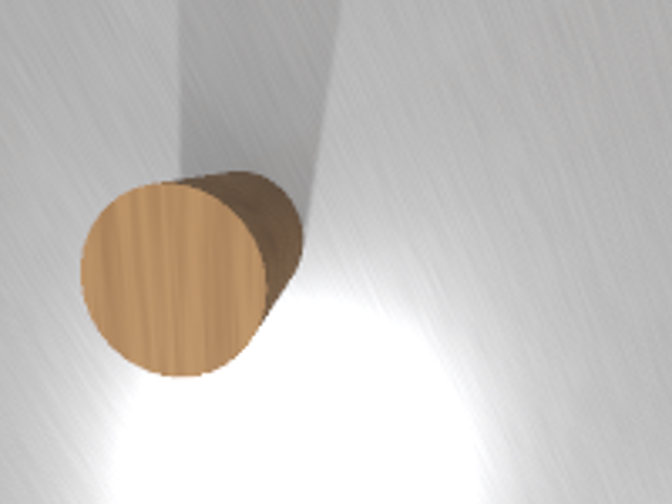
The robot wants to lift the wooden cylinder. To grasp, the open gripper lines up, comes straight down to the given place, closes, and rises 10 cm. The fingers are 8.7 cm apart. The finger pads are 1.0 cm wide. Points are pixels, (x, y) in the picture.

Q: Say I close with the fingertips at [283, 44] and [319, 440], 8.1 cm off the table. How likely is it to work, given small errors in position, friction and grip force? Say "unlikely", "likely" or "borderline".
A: unlikely
